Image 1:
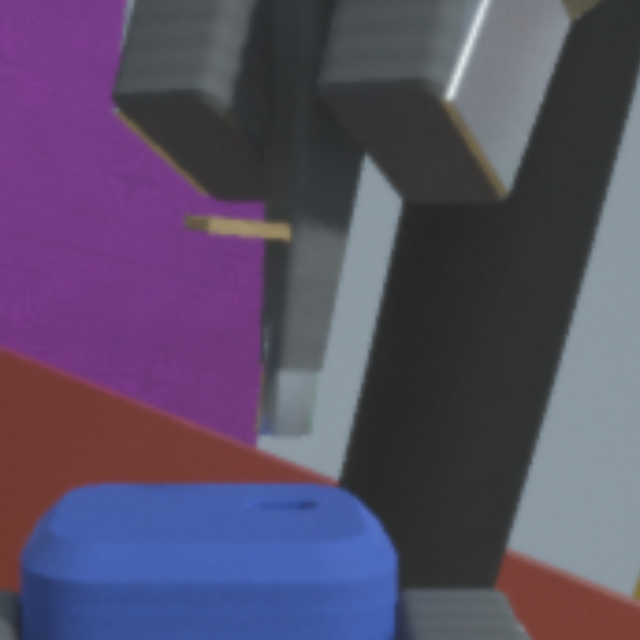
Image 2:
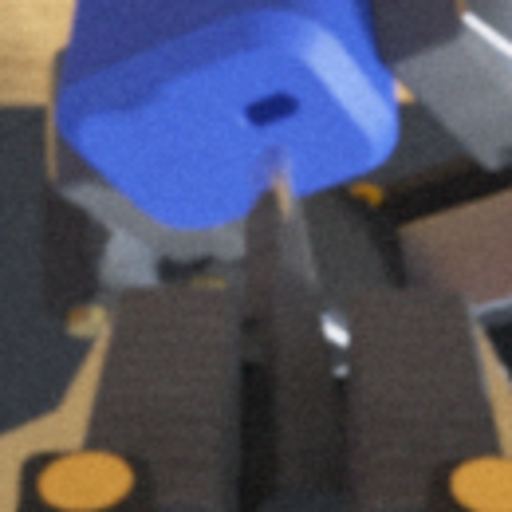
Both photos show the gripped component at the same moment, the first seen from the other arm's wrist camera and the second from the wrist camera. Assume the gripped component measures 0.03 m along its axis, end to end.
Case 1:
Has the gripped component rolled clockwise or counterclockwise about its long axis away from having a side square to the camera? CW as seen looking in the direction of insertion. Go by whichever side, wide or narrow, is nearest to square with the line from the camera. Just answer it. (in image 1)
counterclockwise
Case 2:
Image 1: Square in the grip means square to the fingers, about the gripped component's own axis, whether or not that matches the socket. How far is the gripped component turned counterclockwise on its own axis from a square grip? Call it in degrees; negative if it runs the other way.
-28
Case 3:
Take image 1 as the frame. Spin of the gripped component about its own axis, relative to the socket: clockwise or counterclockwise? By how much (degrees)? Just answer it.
31° counterclockwise
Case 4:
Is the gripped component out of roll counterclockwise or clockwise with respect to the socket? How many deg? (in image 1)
31° counterclockwise
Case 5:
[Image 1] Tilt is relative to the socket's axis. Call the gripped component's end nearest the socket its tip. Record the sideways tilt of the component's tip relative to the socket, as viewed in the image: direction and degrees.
Left, 6°
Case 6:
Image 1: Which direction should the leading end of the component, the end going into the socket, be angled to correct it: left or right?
right
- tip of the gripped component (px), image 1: (283, 433)
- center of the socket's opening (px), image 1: (280, 503)
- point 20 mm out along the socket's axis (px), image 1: (284, 220)
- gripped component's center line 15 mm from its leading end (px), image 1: (307, 219)
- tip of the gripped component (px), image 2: (268, 161)
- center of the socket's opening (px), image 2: (269, 111)
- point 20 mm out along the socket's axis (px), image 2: (261, 323)
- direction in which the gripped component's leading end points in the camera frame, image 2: [-0.08, -0.75, 0.66]
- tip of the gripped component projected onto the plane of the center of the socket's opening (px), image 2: (270, 111)
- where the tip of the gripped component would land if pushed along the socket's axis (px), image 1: (282, 504)
